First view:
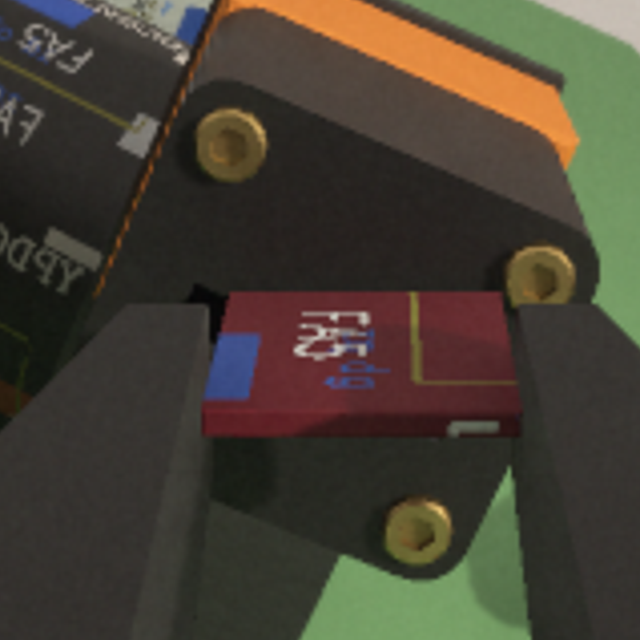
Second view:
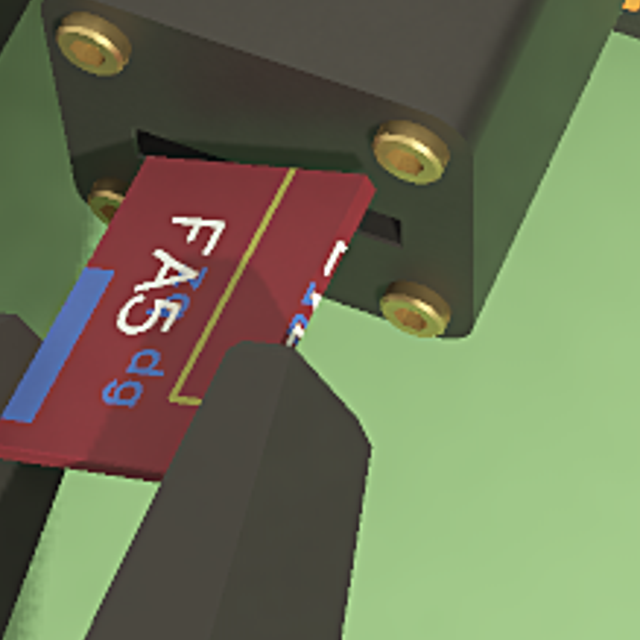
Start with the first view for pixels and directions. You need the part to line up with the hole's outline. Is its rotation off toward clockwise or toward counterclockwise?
It's off toward counterclockwise.
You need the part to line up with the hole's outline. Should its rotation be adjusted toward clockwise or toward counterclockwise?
It should be adjusted toward clockwise.
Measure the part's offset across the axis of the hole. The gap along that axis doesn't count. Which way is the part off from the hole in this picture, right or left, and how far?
Right, 4.1 mm
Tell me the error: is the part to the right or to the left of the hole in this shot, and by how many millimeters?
To the right, 4.1 millimeters
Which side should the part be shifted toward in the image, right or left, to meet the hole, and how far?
Left, 4.1 mm
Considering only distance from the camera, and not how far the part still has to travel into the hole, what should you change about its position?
Move it farther from the camera
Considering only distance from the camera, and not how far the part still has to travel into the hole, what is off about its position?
It is too close to the camera
